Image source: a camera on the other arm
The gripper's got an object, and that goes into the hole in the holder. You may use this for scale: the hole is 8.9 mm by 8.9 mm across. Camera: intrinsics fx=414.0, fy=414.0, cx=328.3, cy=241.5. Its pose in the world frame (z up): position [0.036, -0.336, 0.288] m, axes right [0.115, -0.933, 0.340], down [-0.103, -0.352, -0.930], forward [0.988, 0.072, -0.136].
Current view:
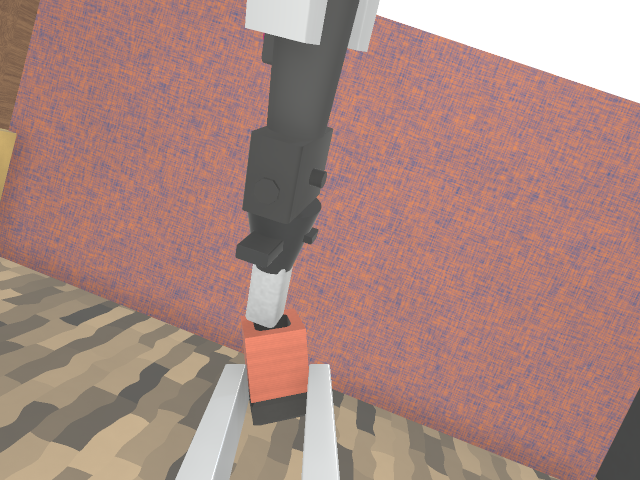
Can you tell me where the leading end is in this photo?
[264, 315]
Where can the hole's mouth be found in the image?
[271, 322]
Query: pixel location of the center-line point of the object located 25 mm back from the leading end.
[279, 227]
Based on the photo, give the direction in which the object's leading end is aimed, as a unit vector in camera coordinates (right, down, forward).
[-0.20, 0.87, 0.45]
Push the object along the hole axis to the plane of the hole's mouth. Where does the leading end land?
[265, 322]
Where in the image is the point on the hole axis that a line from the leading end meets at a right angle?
[271, 315]
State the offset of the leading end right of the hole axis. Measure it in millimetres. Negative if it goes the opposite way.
-1.6
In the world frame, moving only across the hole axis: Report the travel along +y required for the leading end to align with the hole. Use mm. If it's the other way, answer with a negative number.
-1.5
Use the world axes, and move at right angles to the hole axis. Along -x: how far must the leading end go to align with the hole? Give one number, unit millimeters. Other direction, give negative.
-0.1
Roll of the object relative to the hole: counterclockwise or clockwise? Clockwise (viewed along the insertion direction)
Clockwise
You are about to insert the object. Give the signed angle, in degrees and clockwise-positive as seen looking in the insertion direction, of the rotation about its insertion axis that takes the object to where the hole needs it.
-31.2°
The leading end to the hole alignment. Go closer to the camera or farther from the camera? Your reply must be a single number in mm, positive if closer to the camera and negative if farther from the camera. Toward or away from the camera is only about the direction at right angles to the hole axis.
0.3
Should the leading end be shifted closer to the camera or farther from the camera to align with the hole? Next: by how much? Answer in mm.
0.3 mm closer
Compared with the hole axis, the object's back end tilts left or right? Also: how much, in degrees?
11.6° right
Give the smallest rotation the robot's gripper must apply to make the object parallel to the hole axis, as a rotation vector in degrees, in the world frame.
[-16, 12, -7]
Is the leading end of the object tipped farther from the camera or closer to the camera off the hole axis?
Farther
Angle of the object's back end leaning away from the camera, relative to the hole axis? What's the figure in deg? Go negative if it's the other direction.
-18.0
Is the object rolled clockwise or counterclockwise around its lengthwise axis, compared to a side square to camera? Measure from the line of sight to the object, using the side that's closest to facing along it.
Clockwise
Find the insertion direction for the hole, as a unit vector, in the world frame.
[0.11, -0.38, -0.92]
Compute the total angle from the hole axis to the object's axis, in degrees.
21.3
